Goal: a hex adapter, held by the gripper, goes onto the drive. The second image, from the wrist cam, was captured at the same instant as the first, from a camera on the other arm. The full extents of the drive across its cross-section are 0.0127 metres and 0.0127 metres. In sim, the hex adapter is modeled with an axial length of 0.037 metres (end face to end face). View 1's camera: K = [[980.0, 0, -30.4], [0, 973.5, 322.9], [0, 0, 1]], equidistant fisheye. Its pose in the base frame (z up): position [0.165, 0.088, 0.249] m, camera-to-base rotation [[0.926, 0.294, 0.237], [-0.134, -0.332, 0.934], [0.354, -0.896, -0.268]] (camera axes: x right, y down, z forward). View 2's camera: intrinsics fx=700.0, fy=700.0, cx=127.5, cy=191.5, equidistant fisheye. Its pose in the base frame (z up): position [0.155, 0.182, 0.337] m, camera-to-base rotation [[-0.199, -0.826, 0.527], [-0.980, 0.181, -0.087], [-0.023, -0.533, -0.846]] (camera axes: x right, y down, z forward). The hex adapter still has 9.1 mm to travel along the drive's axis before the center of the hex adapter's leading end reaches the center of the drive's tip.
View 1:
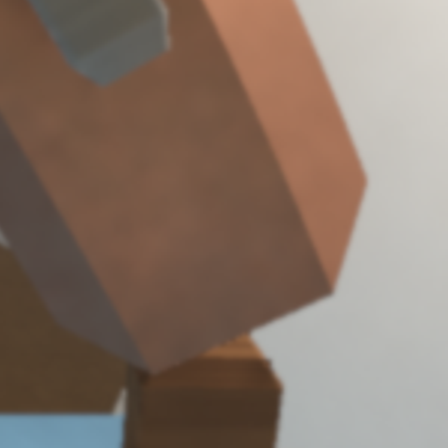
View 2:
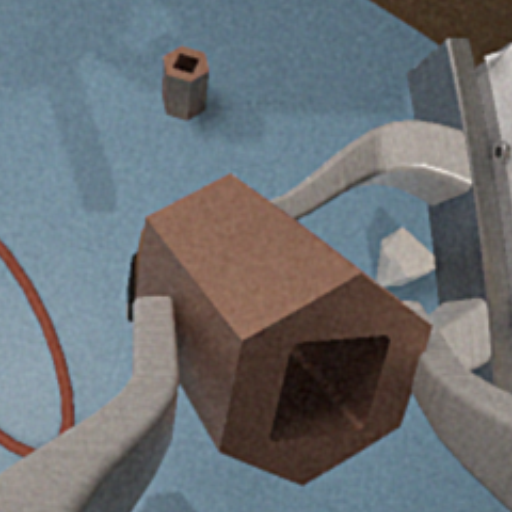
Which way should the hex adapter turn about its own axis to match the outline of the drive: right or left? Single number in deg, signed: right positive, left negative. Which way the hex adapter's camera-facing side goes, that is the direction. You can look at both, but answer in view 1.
2
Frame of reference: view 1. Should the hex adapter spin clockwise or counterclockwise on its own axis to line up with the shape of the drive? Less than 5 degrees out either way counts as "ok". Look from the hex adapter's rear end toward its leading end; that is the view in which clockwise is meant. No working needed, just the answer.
ok
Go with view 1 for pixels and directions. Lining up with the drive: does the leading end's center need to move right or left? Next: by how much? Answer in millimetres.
left, 0.3 mm
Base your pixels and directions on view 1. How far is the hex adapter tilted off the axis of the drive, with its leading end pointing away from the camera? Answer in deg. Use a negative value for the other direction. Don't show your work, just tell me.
21
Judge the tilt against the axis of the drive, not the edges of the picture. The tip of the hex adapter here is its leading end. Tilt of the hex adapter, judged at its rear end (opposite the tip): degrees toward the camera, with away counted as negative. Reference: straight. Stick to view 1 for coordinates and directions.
21°
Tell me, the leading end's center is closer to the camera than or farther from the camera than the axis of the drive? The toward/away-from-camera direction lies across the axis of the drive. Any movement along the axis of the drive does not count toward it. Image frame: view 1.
closer
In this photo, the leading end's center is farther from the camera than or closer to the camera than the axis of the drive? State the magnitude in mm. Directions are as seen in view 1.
closer, 5.1 mm
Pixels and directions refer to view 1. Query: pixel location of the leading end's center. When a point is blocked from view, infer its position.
[213, 256]
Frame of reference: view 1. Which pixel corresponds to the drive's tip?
[204, 342]
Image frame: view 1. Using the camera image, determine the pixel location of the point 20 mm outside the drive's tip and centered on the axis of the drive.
[218, 119]
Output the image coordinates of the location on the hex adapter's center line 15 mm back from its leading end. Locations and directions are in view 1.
[136, 103]
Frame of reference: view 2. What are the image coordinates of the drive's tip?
[179, 262]
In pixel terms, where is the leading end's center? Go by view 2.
[216, 260]
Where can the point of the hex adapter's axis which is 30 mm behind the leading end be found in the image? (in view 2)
[303, 358]
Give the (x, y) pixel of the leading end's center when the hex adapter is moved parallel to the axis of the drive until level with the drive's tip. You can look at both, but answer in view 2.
[208, 266]
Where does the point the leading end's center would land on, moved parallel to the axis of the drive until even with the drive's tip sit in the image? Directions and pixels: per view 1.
[205, 360]
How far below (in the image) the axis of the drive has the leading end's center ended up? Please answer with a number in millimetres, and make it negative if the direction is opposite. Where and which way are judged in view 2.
0.7
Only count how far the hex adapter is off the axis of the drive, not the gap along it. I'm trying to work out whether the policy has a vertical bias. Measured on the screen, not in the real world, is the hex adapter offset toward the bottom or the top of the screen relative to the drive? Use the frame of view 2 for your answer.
Bottom
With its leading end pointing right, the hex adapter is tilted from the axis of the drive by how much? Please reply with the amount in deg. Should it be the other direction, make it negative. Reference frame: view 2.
-13
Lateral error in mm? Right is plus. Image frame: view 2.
5.0 mm
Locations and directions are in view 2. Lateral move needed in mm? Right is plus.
-5.0 mm
